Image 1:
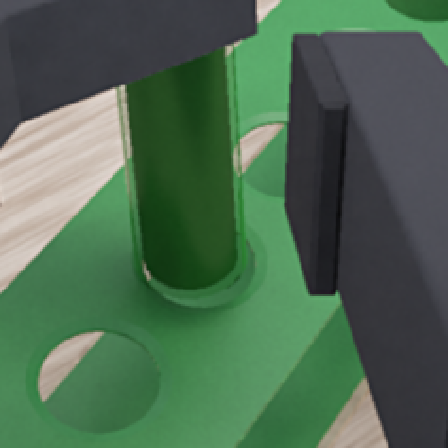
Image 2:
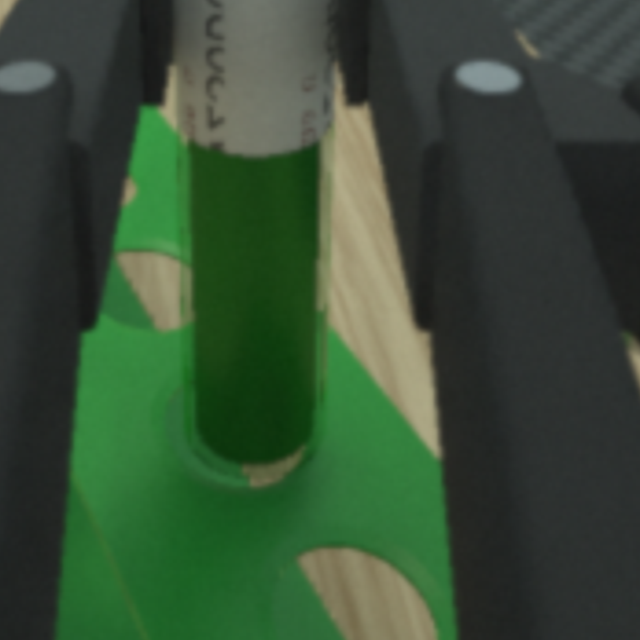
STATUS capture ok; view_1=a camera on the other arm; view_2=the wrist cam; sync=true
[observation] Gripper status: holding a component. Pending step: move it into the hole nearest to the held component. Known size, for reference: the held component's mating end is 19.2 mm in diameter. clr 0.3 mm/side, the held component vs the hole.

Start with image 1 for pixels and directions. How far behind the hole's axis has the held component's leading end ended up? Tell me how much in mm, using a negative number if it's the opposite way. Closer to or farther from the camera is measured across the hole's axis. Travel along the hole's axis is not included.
-3.4
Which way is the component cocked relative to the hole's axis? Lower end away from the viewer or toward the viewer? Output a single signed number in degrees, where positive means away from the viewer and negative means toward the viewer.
-9
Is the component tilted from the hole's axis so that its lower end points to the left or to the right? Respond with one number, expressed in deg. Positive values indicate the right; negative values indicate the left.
+6
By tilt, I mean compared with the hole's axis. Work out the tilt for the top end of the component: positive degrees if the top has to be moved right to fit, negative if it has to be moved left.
+6°
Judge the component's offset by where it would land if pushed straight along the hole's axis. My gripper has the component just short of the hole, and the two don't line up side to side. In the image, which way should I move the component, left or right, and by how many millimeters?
Right, 1.4 mm
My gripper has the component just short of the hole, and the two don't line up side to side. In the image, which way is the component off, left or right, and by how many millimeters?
Left, 1.4 mm
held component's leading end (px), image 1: (191, 264)
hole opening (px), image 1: (199, 258)
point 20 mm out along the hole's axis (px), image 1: (203, 180)
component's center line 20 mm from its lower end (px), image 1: (183, 172)
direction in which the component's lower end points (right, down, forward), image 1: [0.10, 0.84, 0.53]
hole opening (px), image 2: (235, 422)
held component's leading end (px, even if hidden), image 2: (254, 427)
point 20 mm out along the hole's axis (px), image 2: (262, 305)
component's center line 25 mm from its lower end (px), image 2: (254, 275)
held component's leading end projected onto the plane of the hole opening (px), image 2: (251, 440)
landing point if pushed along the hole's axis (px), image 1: (190, 273)
